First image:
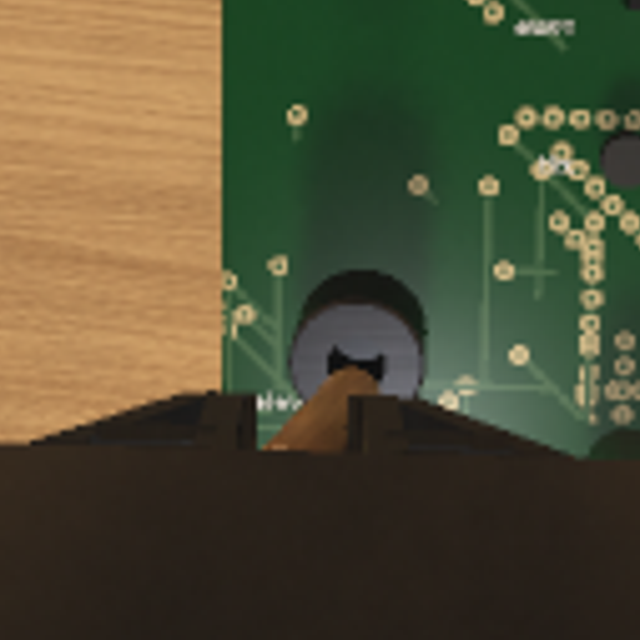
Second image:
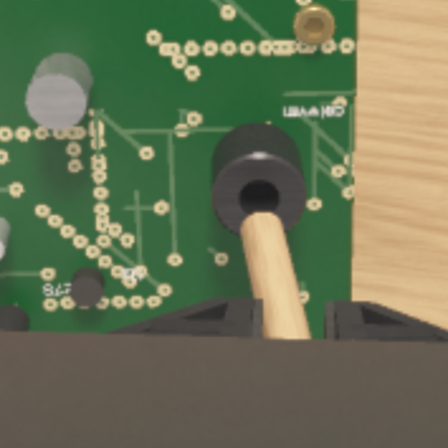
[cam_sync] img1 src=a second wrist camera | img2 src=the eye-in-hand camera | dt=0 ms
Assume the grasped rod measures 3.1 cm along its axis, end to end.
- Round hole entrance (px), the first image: (356, 365)

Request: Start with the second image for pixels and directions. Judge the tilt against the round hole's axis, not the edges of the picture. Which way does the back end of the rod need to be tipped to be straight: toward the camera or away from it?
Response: The back end needs to be tipped toward the camera.

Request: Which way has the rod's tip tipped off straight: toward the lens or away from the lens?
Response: Toward the lens, by 8°.
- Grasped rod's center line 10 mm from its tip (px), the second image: (273, 281)
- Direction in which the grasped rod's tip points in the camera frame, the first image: [0.19, -0.06, 0.98]
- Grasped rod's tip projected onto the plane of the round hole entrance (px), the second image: (258, 198)
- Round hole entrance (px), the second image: (259, 198)

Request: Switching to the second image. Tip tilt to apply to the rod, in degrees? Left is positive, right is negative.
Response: -5°

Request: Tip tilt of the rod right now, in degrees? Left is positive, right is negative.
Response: +5°
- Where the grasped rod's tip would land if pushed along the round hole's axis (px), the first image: (357, 366)
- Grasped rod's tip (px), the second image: (261, 229)
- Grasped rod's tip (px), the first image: (351, 397)
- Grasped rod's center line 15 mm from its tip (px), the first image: (321, 434)
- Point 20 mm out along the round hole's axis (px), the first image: (342, 445)
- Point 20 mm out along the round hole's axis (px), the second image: (265, 278)
